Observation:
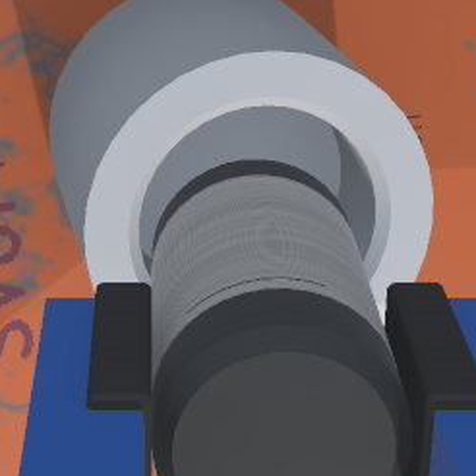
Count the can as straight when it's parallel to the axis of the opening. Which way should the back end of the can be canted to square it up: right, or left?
It should be canted right.
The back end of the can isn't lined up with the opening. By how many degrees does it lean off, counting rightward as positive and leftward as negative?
-9°
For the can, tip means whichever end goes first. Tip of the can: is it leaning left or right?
Right.
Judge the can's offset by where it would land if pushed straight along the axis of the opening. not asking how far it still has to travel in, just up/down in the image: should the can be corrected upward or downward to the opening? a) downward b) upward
a
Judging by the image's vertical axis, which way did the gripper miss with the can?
Up
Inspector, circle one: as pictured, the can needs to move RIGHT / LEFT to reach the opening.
Right
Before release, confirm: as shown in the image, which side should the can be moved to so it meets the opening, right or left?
Right
